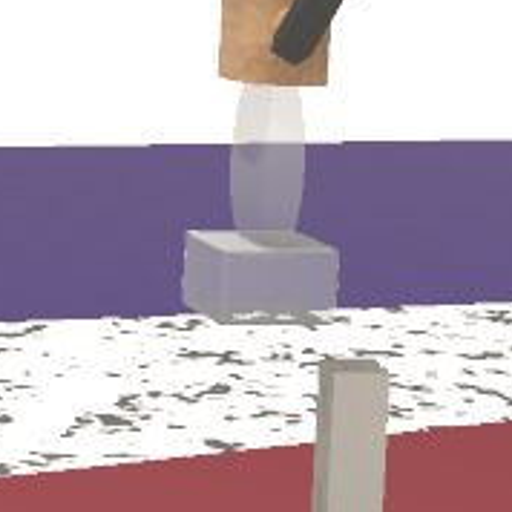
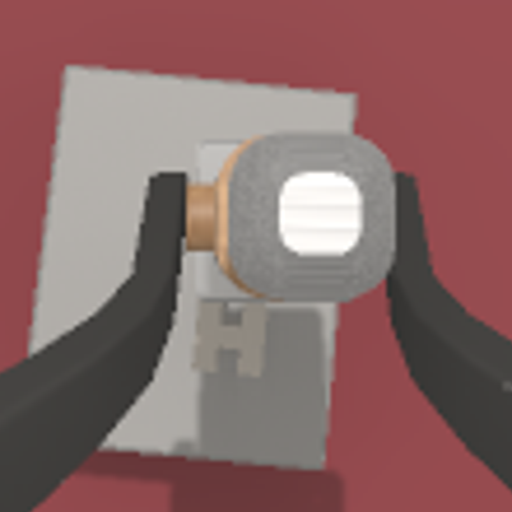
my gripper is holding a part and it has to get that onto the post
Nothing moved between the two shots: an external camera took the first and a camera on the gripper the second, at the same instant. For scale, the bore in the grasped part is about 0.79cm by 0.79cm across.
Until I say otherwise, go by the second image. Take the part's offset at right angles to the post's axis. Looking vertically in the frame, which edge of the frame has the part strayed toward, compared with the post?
The top edge
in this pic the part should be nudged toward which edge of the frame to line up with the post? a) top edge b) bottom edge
b
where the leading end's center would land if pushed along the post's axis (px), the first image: (255, 361)
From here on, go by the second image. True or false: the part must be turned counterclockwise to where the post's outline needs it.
False
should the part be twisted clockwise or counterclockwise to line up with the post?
clockwise
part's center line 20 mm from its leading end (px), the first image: (267, 156)
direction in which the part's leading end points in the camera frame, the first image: [-0.07, 0.95, 0.31]
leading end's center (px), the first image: (257, 313)
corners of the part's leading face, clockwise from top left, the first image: (179, 302), (294, 302), (337, 325), (218, 325)
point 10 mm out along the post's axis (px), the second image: (228, 339)
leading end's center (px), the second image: (271, 221)
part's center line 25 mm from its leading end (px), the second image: (285, 219)
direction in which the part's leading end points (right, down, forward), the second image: [-0.06, 0.18, 0.98]
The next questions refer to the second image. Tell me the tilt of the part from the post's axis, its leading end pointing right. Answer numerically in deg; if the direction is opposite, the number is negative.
-2
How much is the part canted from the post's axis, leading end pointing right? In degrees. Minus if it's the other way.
-2
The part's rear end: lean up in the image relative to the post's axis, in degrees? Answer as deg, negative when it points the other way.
-2
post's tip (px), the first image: (354, 365)
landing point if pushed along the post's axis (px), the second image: (270, 223)
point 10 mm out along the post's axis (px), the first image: (358, 289)
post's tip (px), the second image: (229, 337)
